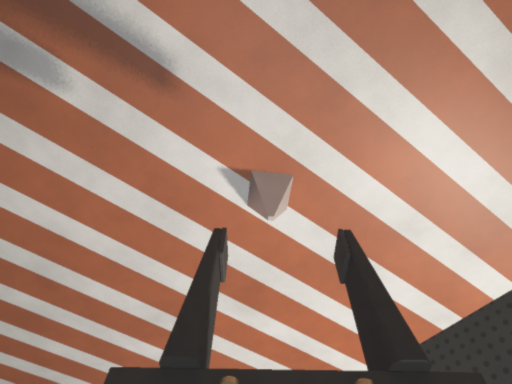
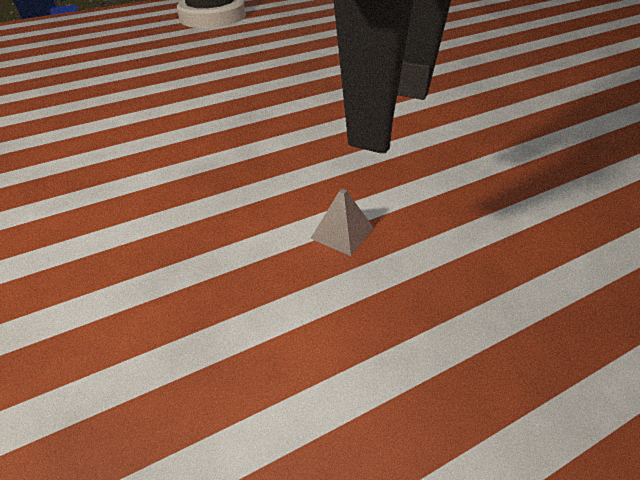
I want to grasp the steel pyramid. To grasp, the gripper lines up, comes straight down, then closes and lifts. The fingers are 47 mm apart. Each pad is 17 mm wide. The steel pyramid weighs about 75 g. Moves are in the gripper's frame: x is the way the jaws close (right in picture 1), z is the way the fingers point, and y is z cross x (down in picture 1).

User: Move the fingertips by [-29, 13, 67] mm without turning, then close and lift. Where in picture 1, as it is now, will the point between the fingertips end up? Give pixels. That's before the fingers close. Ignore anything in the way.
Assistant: [228, 186]

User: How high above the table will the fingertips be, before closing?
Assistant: 15 mm

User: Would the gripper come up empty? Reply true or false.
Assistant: true

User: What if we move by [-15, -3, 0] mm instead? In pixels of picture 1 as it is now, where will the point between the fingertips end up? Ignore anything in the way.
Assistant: [247, 236]

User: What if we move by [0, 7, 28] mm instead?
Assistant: [278, 218]

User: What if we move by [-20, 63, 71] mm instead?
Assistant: [245, 243]

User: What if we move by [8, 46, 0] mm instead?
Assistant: [293, 312]

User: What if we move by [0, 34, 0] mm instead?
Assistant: [278, 295]

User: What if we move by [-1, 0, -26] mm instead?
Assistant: [282, 288]

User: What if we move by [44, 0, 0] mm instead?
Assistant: [382, 243]
